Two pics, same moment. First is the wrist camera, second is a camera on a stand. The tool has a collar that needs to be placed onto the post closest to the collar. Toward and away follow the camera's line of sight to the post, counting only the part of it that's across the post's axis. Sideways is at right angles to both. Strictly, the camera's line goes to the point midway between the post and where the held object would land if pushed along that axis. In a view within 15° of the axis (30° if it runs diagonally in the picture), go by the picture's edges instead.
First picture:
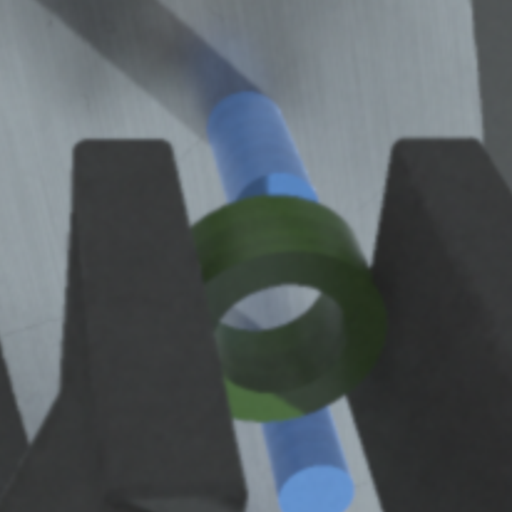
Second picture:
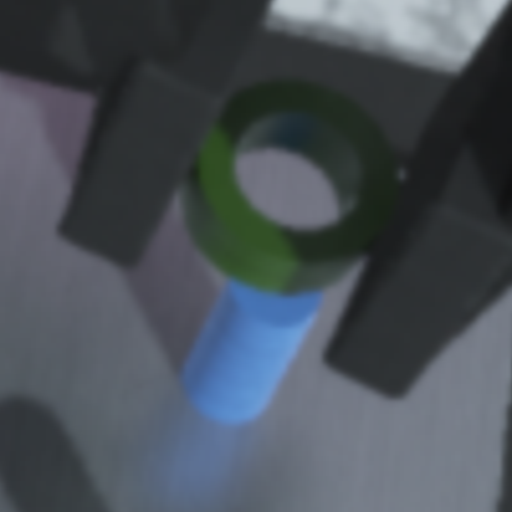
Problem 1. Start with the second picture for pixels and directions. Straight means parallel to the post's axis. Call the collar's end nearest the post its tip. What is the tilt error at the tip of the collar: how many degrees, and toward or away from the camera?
6° away from the camera
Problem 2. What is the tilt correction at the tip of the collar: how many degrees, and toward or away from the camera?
6° toward the camera
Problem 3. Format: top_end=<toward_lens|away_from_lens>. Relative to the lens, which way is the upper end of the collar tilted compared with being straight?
top_end=toward_lens
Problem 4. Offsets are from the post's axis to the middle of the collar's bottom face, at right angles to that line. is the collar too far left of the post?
yes
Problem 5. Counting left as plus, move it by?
-3.0 mm
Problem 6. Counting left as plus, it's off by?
3.0 mm
